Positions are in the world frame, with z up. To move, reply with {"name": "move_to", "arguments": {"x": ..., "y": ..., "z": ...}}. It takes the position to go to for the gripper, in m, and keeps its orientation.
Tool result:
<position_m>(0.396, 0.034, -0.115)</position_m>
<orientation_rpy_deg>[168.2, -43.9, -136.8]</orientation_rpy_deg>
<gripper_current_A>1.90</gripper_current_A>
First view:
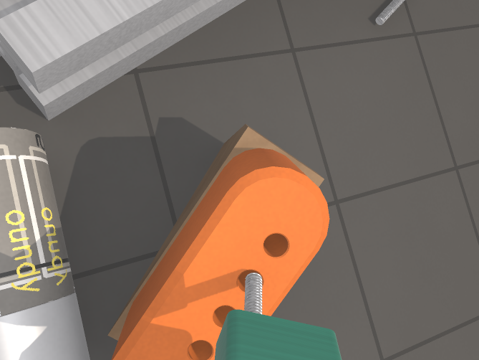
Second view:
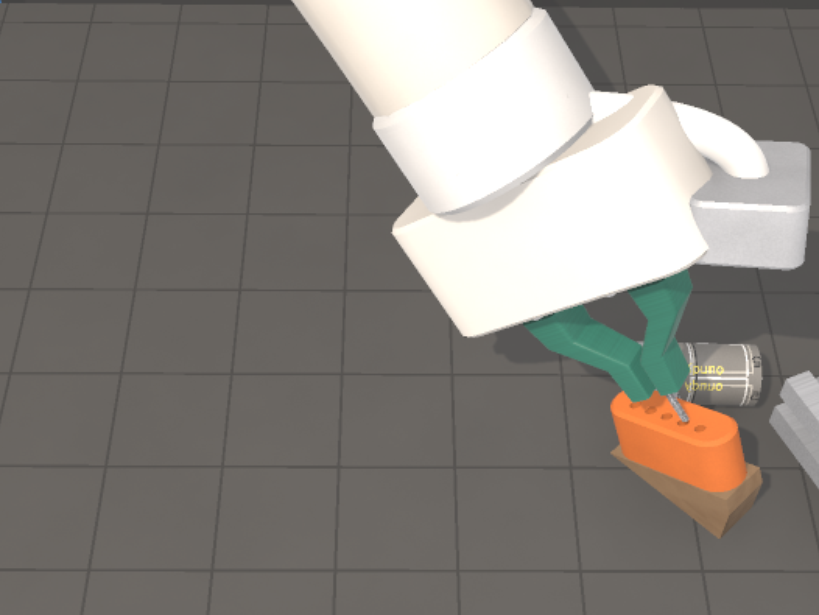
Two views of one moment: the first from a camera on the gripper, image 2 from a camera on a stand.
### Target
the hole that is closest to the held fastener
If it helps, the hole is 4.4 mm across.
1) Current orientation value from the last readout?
[168.2, -43.9, -136.8]
